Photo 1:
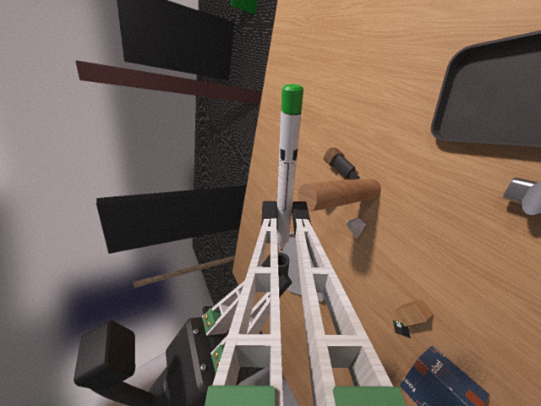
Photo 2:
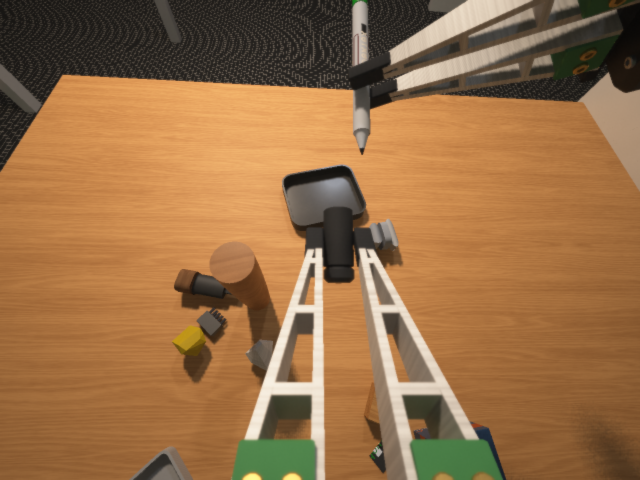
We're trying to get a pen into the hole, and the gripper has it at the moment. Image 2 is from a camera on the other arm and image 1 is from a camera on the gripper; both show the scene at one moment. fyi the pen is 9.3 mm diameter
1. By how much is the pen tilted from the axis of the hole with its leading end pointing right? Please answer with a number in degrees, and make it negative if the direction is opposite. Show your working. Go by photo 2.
Leading end at (362, 154)
50 mm back along its center line: (360, 75)
If it were straight, that would be at (359, 76)
The difference has a component of 1.9 px right
At about 1.77 px/mm, that's 1.9 / 1.77 = 1.1 mm
Its rear end leans asin(1.1 / 50) = 1° that way, so its leading end points left
Final answer: -1
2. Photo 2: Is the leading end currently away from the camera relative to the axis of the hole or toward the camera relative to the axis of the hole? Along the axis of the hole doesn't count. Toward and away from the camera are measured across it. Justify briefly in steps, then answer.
Photo 2: leading end at (362, 154), hole at (337, 211)
Photo 1: leading end at (281, 250), hole at (280, 259)
Let g be the gap along the axis, d the offset away from photo 2's camera, and s the offset to the right in photo 2
s ≈ 13.7 mm
In photo 2 it looks 29.7 mm out along the axis: 0.95 g - 0.32 d + 0.02 s = 29.7
In photo 1 it looks 0.3 mm across the axis (right is positive): 0.91 d + 0.41 s = 0.3
Solving: g = 29.0 mm, d = -5.8 mm
Final answer: Toward
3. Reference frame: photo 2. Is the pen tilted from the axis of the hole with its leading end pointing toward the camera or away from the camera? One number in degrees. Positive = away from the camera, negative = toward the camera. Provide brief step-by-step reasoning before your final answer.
Leading end at (362, 154)
50 mm back along its center line: (360, 75)
If it were straight, that would be at (359, 76)
The difference has a component of 0.6 px toward the camera
At about 1.44 px/mm, that's 0.6 / 1.44 = 0.4 mm
Its rear end leans asin(0.4 / 50) = 0° that way
Final answer: 0
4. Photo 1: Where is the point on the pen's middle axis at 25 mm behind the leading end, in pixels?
(283, 226)
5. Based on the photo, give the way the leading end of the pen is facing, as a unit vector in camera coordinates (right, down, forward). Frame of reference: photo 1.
[-0.01, 0.78, 0.63]
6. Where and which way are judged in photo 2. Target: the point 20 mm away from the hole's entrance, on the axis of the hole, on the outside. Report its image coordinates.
(337, 176)
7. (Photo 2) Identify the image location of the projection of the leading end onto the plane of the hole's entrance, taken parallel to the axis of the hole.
(364, 206)
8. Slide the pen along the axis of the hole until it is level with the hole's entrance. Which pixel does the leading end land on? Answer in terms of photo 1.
(280, 274)
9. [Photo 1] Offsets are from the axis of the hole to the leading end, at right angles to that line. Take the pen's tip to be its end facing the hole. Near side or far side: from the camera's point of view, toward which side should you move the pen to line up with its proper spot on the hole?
Far side
